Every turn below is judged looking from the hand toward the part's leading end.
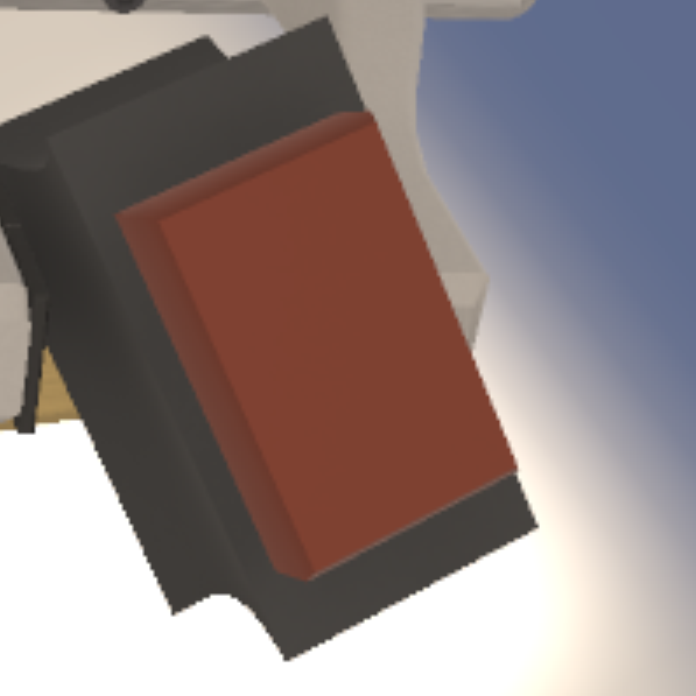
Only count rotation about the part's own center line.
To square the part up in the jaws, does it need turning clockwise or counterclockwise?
counterclockwise
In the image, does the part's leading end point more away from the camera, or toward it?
toward
